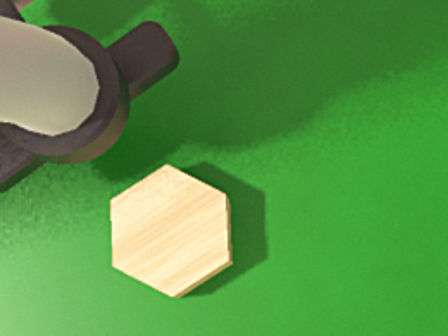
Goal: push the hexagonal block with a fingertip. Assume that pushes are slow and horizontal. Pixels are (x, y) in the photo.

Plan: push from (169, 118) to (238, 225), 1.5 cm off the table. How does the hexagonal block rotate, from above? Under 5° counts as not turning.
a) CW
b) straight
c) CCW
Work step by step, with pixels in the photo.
In the photo, it goes mostly down.
The center of mass is at (172, 232).
The push's line passes right of the center of mass.
Pushing down, right of the center of mass, turns it clockwise.
Answer: a
